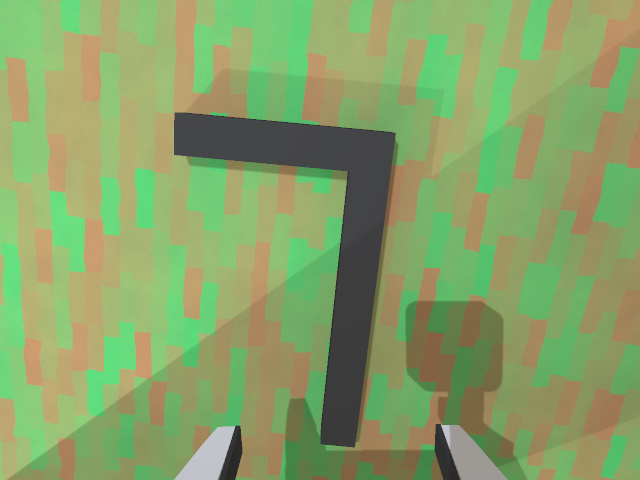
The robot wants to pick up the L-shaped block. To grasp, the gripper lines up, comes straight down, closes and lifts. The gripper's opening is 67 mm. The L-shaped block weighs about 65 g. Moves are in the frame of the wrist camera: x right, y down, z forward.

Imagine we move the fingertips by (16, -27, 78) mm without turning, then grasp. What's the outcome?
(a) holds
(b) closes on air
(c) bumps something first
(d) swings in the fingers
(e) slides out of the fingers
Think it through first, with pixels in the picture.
Open fingertips: (297, 322) and (428, 320)
Their height above the table: 8 mm
Way in: clear.
The fingers overlap it by 7 mm from their tips.
Width at the pads: 19 mm
Once gripped, the pads press on it head-on.
Weight: about 65 g
Center of mass: (326, 249), 40 mm horizontally from the middle of where it's gripped
The pads can hold that.
Answer: a

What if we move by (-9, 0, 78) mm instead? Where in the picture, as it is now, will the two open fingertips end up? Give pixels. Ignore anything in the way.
(249, 374) and (379, 372)
